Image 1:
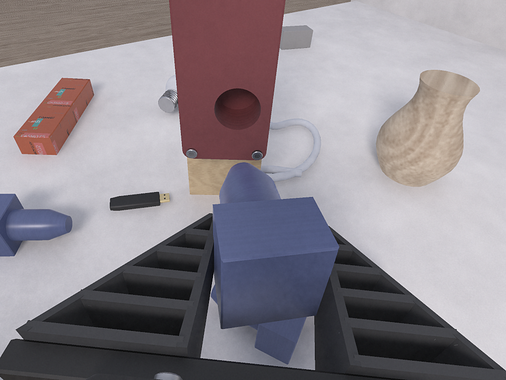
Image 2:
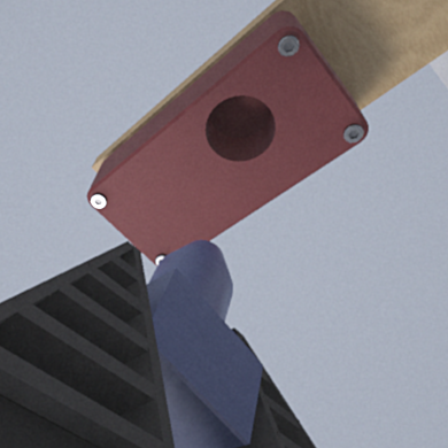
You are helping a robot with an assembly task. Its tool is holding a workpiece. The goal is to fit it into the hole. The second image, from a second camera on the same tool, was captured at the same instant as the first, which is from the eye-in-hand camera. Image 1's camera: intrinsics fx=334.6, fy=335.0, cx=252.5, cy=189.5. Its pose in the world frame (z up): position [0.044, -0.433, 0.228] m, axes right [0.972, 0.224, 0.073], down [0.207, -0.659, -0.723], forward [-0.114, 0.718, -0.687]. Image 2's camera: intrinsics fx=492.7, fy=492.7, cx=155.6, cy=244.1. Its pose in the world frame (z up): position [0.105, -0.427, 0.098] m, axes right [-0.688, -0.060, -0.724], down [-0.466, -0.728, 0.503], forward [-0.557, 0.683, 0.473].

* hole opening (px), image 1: (237, 110)
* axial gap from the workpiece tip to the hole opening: 65.1 mm
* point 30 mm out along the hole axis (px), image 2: (241, 168)

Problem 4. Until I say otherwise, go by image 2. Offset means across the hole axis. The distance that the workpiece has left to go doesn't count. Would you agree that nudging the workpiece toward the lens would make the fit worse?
No

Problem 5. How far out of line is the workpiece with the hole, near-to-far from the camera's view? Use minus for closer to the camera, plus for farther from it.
+7.7 mm

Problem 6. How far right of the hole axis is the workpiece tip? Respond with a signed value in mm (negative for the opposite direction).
-9.3
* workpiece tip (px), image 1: (242, 174)
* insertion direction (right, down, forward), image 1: [-0.05, -0.69, 0.72]
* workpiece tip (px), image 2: (203, 256)

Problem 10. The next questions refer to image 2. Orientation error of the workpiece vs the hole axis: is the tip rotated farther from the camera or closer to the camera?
farther

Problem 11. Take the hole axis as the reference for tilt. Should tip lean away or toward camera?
toward
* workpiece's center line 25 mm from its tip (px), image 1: (256, 222)
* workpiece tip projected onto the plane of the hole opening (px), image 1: (239, 88)
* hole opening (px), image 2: (240, 129)

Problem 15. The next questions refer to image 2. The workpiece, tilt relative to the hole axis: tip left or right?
right

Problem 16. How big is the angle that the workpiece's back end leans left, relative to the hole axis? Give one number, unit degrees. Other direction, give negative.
+10
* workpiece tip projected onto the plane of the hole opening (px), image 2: (212, 150)

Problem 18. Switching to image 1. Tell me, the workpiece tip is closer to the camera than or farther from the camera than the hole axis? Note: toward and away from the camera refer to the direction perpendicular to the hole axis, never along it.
closer

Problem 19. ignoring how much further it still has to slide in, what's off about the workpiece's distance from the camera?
it's too close
